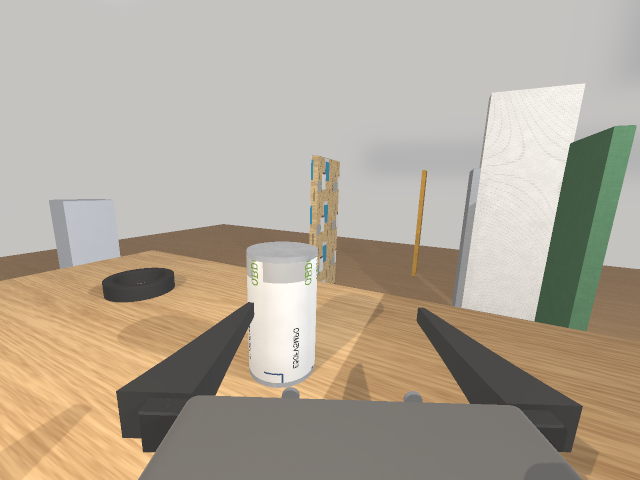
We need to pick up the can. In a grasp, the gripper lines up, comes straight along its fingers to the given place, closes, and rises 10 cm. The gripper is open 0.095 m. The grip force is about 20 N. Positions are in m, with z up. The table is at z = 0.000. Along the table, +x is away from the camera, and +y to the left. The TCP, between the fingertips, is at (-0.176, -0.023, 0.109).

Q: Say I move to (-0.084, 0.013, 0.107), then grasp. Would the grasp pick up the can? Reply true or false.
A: true

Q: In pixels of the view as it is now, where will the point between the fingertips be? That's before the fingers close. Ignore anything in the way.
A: (291, 266)

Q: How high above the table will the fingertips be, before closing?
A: 0.107 m

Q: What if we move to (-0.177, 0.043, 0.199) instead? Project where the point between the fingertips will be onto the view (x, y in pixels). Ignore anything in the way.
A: (213, 145)

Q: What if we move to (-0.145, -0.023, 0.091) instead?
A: (332, 314)

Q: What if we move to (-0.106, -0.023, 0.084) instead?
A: (329, 300)

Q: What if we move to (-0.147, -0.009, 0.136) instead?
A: (313, 253)

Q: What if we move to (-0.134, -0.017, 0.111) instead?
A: (324, 282)

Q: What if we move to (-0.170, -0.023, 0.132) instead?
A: (336, 270)

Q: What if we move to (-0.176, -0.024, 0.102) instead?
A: (337, 323)

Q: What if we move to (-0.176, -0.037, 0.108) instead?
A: (359, 312)
